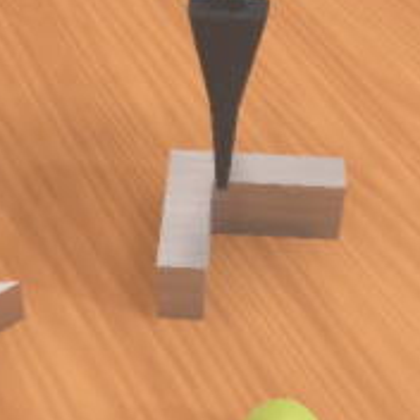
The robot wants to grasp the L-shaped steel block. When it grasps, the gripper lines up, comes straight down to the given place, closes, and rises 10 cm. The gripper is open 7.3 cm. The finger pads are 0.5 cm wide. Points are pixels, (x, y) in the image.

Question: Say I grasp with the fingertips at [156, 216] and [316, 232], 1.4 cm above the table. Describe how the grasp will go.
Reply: It's held firmly, and lifts cleanly.
